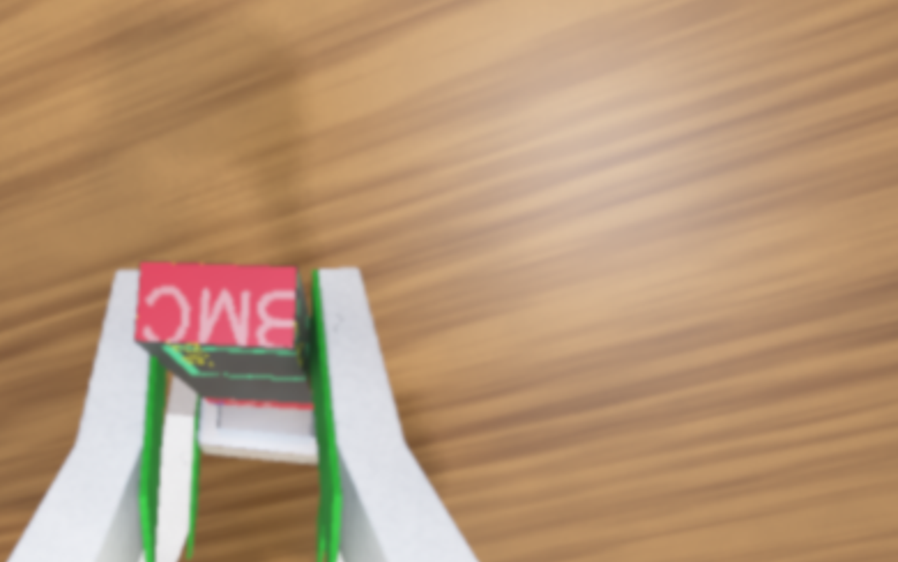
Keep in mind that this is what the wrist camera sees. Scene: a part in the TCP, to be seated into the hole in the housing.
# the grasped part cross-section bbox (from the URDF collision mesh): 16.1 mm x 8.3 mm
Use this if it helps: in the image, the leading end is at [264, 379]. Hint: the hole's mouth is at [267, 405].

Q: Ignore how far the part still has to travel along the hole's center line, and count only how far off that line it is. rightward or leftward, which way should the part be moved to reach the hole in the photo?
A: rightward

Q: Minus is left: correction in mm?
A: 1 mm

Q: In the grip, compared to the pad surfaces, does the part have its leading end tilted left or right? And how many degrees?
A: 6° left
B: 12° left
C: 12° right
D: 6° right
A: D
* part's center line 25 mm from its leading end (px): [249, 355]
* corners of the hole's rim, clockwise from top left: [220, 373], [319, 382], [315, 437], [216, 428]
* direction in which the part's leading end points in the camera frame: [0.15, 0.27, 0.95]

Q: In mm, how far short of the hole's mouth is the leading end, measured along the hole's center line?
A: Hard to tell when looking along the axis: roughly 24 to 46 mm. A look from the side would help.
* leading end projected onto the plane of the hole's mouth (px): [261, 398]
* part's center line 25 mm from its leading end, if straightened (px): [268, 357]
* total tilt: 6°
